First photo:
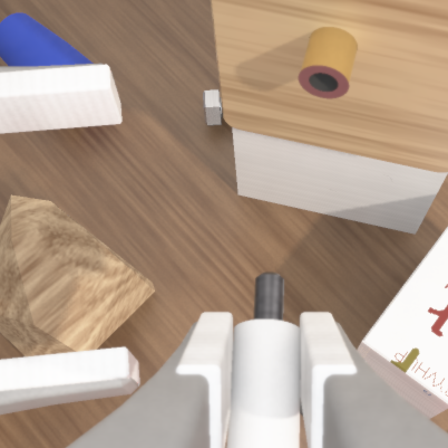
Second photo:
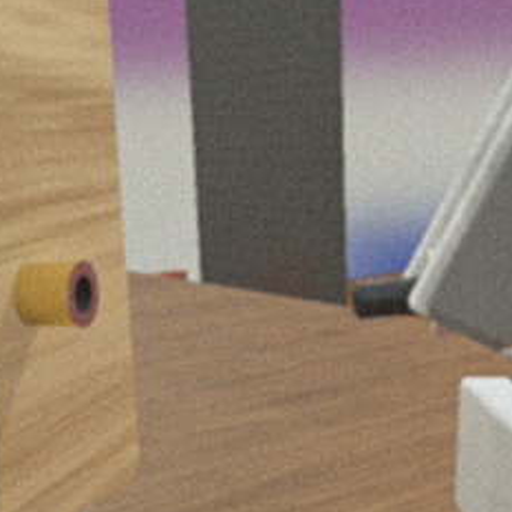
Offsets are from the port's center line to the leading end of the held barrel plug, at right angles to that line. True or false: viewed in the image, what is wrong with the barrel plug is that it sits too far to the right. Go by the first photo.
False
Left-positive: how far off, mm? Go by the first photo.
0.8 mm
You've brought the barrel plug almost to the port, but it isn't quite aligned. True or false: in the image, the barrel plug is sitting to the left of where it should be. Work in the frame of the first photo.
True
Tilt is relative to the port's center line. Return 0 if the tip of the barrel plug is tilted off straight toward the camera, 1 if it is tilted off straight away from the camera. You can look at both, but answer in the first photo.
1
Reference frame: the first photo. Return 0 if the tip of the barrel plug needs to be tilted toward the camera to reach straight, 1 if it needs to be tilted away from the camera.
0
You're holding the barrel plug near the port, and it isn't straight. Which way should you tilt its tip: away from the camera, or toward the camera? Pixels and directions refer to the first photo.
toward
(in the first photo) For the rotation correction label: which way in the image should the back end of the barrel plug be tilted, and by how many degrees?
Left, 11.1°
